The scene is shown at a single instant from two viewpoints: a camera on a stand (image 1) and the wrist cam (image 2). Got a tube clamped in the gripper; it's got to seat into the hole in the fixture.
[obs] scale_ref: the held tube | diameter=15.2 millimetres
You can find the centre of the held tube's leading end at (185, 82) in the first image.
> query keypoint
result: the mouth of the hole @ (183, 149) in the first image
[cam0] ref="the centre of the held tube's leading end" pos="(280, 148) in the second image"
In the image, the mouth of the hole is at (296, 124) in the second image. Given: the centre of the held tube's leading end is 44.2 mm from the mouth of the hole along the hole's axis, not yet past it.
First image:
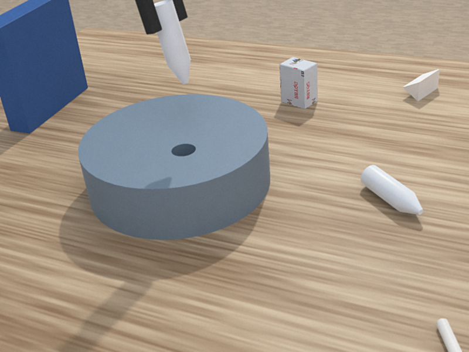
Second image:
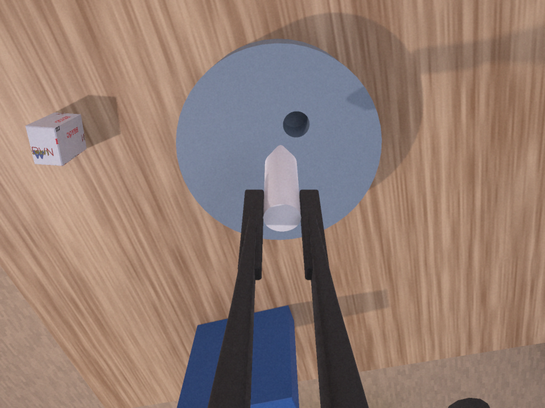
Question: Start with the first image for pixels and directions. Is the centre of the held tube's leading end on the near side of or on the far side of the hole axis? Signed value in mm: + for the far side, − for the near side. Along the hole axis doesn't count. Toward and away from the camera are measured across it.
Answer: 7.2
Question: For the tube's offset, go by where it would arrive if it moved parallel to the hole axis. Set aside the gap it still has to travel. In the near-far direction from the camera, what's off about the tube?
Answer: It's too far from the camera.
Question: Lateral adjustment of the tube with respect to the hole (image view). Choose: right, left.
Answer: Left
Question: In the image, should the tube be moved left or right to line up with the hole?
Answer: Left
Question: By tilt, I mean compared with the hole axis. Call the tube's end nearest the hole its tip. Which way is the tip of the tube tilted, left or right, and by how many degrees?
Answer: Right, 10 degrees
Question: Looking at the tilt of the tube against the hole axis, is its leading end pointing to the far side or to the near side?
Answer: Near side
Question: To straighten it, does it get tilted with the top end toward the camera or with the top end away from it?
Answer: Top toward
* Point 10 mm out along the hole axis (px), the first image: (181, 136)
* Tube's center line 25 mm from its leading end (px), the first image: (173, 45)
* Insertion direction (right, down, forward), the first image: [0.08, 0.84, 0.54]
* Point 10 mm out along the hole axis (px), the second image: (297, 129)
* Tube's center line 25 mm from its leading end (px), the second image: (281, 178)
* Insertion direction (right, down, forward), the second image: [0.00, -0.46, 0.89]
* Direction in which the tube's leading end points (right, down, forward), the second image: [0.00, -0.66, 0.75]
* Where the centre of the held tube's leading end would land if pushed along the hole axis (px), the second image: (279, 124)
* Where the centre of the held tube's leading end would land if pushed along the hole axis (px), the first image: (193, 143)
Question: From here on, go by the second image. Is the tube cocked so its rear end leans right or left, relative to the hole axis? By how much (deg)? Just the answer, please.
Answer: 1° left
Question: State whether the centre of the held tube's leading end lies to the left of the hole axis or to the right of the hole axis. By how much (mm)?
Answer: 10.1 mm left
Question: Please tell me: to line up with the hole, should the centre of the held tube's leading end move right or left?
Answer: Right
